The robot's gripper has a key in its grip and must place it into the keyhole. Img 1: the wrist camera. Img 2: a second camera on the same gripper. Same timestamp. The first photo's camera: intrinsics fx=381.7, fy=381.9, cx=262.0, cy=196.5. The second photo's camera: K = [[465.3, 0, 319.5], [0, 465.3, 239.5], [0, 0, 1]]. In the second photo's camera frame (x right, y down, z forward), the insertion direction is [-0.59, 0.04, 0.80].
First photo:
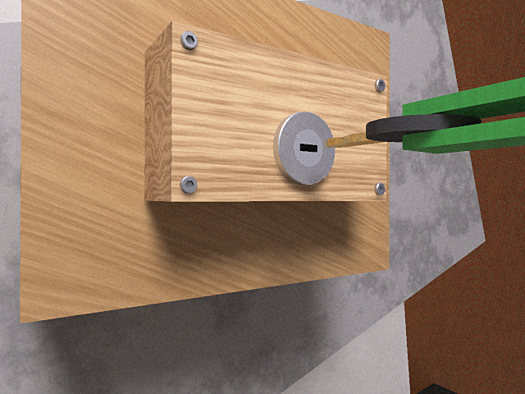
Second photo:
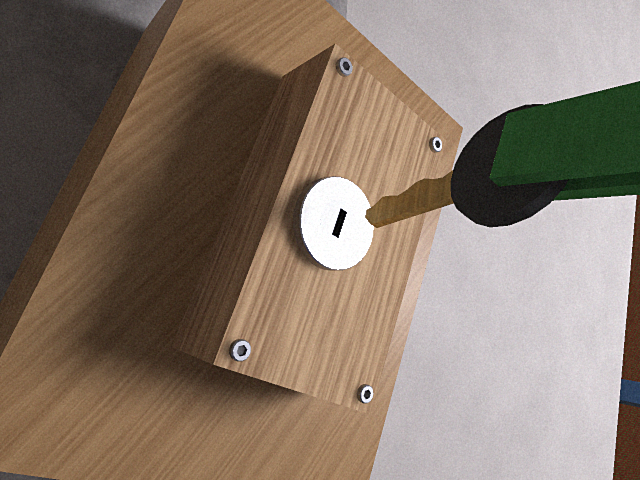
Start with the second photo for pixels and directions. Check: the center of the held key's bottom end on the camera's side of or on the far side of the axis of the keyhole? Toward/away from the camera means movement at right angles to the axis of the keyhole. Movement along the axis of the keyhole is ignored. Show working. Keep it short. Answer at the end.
The second photo: tip at [368, 215], keyhole at [339, 223]
The first photo: tip at [327, 144], keyhole at [308, 148]
Let g be the gap along the axis, d the offset away from the second photo's camera, and s the offset downward in the second photo
s ≈ -1.2 mm
In the second photo it looks 8.4 mm out along the axis: 0.63 g + 0.78 d + 0.01 s = 8.4
In the first photo it looks 6.9 mm out along the axis: 0.64 g - 0.26 d + 0.72 s = 6.9
Solving: g = 12.4 mm, d = 0.7 mm
=> far side
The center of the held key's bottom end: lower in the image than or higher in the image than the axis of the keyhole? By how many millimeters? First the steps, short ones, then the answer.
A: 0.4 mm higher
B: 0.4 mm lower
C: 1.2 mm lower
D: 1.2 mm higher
Tip at [368, 215], keyhole at [339, 223]
Gap along the axis ≈ 12.5 mm
Pushed straight in, it lands at [340, 219]
Its miss has a component of 3.9 px up in the image
Scale that way ≈ 3.32 px/mm
Offset = 3.9 / 3.32 = 1.2 mm
=> D
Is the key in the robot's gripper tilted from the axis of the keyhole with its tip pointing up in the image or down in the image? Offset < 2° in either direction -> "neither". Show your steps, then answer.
Tip at [368, 215]
30 mm back along its center line: [457, 183]
If it were straight, that would be at [457, 203]
The difference has a component of 20.2 px up in the image
At about 4.36 px/mm, that's 20.2 / 4.36 = 4.6 mm
Its rear end leans asin(4.6 / 30) = 9° that way, so its tip points down in the image
=> down
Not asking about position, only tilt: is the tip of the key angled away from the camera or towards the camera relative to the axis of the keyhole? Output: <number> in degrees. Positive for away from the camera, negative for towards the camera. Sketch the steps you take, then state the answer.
Tip at [368, 215]
30 mm back along its center line: [457, 183]
If it were straight, that would be at [457, 203]
The difference has a component of 3.4 px away from the camera
At about 2.72 px/mm, that's 3.4 / 2.72 = 1.2 mm
Its rear end leans asin(1.2 / 30) = 2° that way, so its tip points towards the camera
=> -2
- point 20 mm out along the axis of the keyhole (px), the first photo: [345, 141]
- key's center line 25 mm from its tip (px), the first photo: [374, 137]
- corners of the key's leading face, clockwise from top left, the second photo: [366, 209], [372, 213], [371, 221], [364, 217]
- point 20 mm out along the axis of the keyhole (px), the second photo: [386, 217]
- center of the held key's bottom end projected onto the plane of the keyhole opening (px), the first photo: [305, 147]
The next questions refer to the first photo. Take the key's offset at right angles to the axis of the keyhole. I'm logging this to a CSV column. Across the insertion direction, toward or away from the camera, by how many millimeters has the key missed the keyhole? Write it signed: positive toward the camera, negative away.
1.4
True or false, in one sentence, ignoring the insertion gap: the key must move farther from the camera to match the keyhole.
True, it must move farther from the camera.
